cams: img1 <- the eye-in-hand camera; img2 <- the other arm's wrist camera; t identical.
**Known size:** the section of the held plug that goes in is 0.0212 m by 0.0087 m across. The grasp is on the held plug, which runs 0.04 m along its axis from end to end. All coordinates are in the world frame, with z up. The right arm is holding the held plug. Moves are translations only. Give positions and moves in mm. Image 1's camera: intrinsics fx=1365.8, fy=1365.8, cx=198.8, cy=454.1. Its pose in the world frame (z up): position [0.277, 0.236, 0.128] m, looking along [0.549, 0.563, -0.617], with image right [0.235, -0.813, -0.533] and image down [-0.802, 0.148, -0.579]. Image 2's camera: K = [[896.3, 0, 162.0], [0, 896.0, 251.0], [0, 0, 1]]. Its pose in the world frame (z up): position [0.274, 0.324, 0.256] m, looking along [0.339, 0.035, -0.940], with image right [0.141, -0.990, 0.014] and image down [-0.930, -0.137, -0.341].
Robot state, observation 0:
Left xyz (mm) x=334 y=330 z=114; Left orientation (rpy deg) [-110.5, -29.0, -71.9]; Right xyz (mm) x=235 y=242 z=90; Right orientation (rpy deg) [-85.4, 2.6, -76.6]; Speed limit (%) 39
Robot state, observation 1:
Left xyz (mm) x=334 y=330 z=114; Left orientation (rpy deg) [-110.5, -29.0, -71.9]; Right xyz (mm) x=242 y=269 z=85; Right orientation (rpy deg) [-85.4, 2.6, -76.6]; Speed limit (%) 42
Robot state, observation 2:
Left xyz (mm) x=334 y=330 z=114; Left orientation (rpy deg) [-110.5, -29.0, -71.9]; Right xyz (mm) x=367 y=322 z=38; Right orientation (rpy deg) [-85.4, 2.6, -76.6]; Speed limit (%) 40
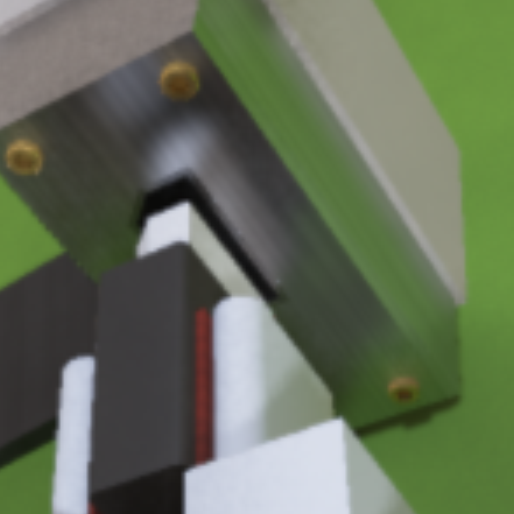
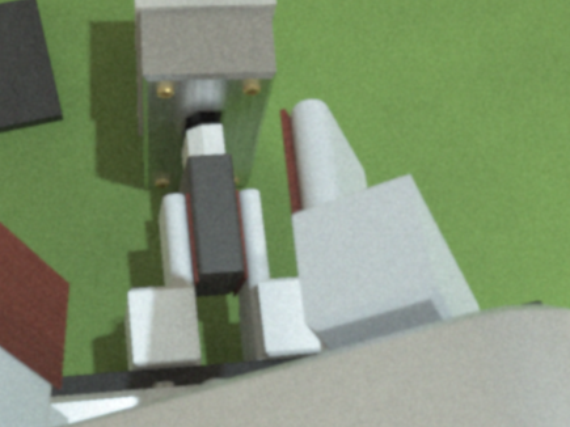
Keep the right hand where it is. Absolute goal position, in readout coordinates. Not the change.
x=367 y=322 z=38

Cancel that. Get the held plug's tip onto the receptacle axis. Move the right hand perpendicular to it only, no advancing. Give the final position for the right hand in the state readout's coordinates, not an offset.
x=367 y=322 z=39
